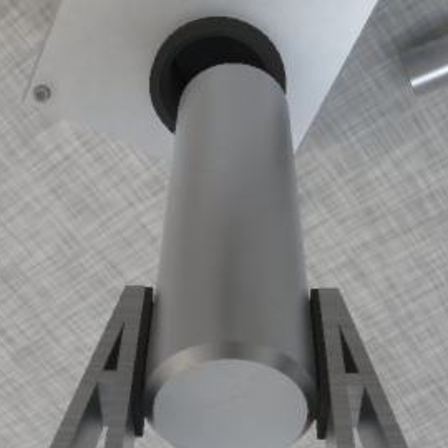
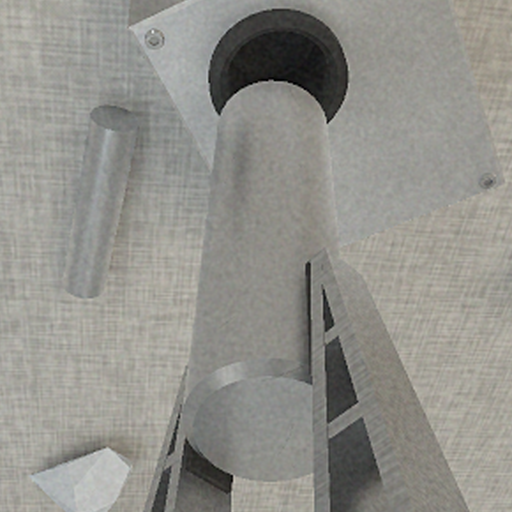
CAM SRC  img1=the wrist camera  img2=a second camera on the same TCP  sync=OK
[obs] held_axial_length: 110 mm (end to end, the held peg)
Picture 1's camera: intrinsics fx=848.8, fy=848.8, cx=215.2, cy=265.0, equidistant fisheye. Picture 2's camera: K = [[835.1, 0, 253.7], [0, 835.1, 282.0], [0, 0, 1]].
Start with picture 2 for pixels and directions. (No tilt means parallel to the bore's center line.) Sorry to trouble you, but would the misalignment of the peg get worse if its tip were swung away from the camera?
Yes
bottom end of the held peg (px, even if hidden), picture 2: (272, 129)
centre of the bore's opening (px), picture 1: (217, 87)
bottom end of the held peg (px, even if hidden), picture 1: (233, 110)
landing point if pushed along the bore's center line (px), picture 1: (235, 87)
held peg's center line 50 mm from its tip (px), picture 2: (271, 232)
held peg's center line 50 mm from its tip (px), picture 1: (232, 213)
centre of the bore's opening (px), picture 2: (279, 83)
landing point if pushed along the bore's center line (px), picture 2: (266, 96)
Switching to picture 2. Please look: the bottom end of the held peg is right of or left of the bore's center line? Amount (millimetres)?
left, 4.2 mm
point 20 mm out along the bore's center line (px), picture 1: (214, 111)
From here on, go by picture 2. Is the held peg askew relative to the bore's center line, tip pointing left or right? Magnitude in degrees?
right, 5 deg
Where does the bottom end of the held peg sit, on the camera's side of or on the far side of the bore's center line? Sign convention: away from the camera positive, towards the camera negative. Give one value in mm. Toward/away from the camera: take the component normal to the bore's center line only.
3.0
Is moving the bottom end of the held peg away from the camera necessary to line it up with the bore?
no
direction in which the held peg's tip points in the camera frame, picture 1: [0.02, -0.61, 0.79]
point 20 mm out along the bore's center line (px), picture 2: (286, 119)
